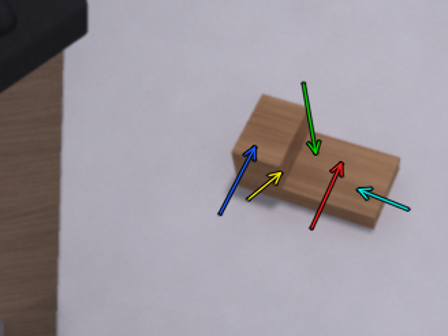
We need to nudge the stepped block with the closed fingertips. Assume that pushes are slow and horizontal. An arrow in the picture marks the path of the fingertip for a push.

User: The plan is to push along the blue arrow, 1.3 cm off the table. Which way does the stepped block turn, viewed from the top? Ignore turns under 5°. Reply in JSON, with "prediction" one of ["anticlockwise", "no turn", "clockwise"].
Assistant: {"prediction": "clockwise"}
